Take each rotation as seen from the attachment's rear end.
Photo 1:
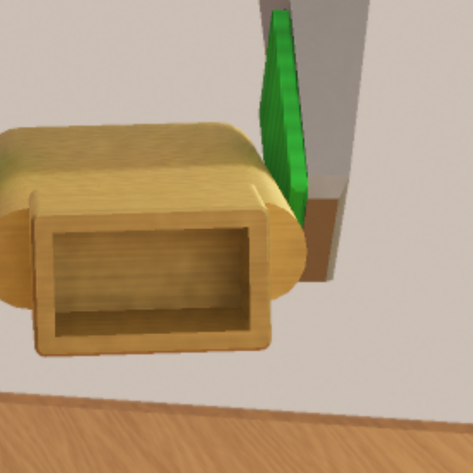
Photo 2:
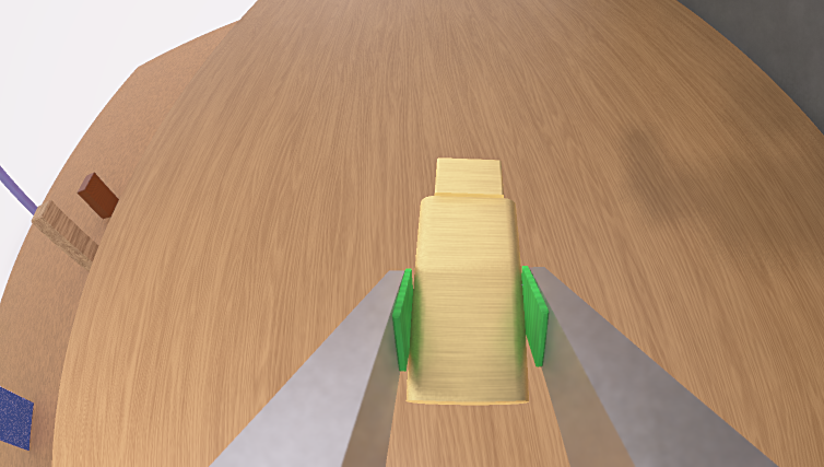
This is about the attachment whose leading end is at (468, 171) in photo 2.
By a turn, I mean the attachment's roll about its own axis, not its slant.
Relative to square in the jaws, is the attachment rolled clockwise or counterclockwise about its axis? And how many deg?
2° clockwise
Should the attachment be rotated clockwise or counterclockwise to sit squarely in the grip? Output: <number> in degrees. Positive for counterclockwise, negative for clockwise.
2
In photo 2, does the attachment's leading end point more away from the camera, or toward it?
Away
